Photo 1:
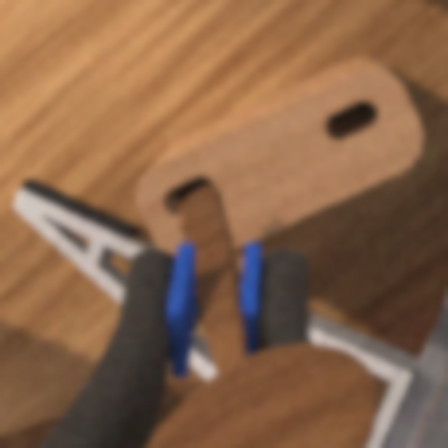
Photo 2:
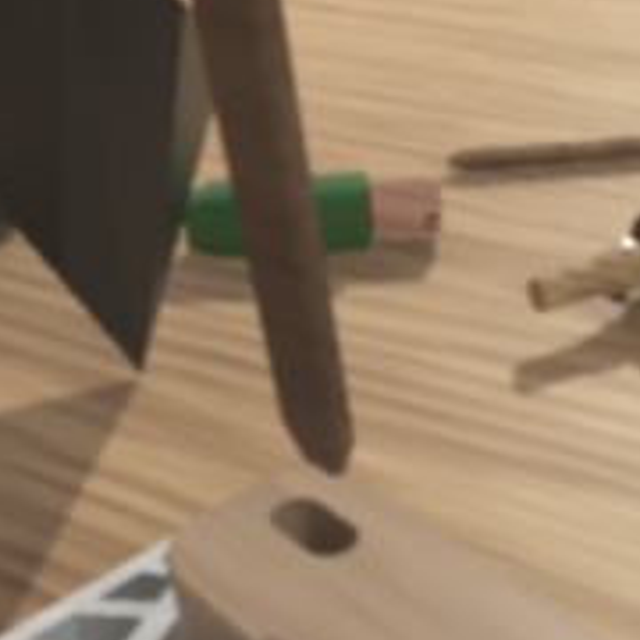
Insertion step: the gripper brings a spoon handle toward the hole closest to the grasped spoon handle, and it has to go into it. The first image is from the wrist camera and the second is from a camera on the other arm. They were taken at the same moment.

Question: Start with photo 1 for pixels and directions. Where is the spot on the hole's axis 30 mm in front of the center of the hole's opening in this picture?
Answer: (172, 225)
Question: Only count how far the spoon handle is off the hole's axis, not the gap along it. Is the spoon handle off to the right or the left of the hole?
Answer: It's off to the right.
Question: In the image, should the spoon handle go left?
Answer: Yes
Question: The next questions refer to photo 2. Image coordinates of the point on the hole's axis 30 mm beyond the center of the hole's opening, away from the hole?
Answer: (266, 237)
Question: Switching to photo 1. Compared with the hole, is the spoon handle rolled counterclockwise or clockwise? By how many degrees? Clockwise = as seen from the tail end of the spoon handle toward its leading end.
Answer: Counterclockwise, 5 degrees
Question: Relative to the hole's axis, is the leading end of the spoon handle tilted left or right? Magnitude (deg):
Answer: Left, 7 degrees
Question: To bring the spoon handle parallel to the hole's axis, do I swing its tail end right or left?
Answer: Left
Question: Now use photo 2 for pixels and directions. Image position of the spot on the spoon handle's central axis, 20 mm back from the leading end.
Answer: (288, 278)
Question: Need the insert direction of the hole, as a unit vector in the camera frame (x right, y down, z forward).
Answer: [0.04, 0.83, 0.56]
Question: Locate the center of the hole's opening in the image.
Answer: (313, 526)
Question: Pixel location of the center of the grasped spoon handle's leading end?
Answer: (324, 462)
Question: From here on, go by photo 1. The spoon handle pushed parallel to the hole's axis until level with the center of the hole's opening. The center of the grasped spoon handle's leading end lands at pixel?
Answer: (202, 187)
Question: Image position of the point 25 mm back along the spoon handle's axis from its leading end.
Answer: (204, 227)
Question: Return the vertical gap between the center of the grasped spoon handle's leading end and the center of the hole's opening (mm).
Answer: 8.8 mm
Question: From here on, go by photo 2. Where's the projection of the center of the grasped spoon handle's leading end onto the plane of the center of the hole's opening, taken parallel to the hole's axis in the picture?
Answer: (335, 538)
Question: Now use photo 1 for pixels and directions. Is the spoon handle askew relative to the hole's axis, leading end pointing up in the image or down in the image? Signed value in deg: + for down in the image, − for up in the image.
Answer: -3
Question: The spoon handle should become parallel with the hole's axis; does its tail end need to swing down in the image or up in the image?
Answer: Up
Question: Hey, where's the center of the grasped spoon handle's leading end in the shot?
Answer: (198, 195)
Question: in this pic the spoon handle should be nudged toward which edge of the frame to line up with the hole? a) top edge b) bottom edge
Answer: b
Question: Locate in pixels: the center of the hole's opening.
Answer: (189, 195)
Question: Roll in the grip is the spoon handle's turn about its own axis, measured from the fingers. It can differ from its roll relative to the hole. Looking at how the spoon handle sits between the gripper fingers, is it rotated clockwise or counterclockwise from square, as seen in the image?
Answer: Counterclockwise
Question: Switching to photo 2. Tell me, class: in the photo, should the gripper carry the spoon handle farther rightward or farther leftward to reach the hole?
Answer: It should carry it farther leftward.
